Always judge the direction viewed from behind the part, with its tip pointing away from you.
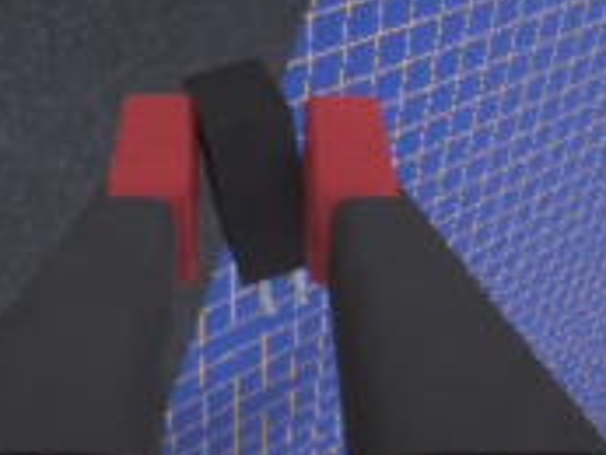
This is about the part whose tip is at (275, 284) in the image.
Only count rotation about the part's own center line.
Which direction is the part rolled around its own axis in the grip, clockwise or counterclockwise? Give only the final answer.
counterclockwise
